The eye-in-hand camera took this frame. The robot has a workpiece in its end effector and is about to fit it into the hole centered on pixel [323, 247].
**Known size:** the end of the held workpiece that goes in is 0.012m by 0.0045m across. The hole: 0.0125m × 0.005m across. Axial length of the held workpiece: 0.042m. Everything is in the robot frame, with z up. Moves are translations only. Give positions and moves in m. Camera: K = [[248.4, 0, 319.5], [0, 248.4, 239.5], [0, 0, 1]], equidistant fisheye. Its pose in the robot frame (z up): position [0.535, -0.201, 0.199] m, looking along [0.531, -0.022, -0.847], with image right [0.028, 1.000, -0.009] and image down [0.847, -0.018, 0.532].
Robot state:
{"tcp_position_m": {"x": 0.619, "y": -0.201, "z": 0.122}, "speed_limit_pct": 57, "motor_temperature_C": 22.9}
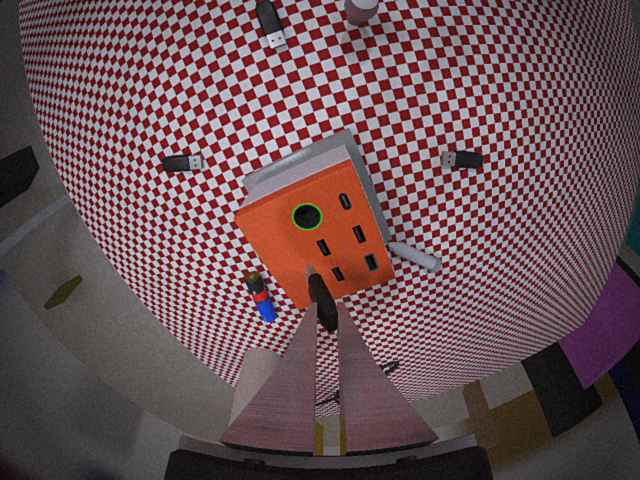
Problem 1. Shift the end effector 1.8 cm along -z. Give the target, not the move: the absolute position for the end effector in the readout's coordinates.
{"x": 0.619, "y": -0.201, "z": 0.104}
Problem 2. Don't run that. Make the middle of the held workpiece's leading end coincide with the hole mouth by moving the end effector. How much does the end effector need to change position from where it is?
{"x": -0.005, "y": 0.008, "z": -0.019}
